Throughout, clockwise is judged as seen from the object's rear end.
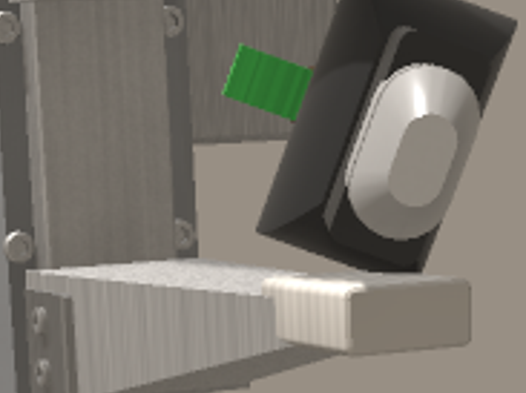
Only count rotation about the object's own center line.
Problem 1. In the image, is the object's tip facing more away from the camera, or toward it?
toward

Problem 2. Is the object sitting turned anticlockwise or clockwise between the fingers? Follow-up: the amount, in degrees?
23° anticlockwise

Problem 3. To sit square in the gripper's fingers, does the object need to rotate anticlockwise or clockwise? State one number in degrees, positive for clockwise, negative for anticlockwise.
23
